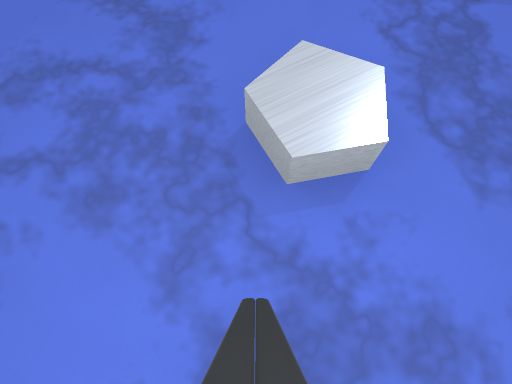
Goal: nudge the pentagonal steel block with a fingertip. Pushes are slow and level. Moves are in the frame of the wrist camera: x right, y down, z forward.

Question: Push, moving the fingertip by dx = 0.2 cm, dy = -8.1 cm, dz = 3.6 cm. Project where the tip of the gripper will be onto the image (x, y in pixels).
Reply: [259, 100]

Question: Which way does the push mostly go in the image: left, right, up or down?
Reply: up

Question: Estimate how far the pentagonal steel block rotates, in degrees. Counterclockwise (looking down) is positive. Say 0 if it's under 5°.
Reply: -20
